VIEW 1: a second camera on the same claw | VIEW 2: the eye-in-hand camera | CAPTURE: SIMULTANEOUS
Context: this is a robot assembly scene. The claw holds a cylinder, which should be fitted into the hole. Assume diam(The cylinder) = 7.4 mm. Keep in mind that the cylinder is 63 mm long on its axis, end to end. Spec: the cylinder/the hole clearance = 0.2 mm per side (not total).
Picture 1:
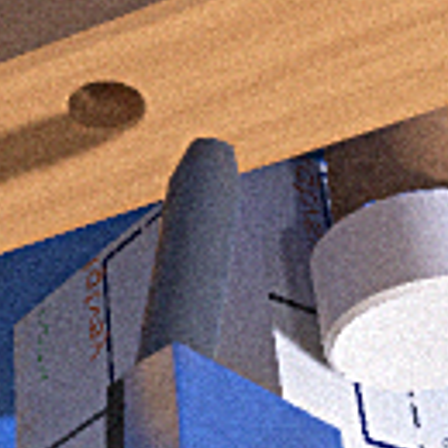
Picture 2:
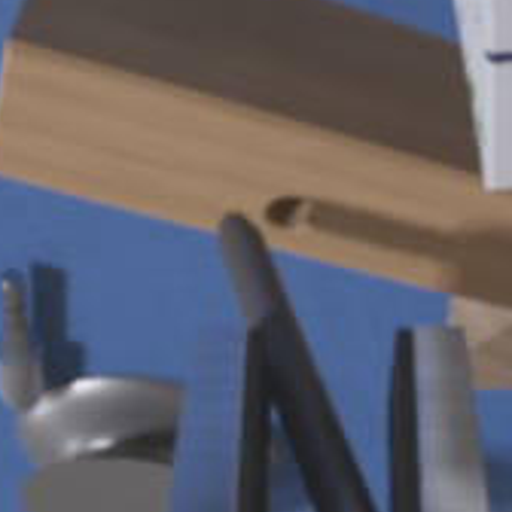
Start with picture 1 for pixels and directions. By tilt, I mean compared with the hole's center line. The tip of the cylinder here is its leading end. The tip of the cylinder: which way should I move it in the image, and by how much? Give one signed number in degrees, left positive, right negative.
15°

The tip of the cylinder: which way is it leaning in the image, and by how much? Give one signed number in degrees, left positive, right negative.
-15°

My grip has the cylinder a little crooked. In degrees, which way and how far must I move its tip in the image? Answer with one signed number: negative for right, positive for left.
15°

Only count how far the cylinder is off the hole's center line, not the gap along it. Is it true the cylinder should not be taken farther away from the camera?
No

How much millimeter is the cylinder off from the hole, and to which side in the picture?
10.4 mm to the right

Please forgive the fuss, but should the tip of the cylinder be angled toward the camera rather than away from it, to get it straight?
No
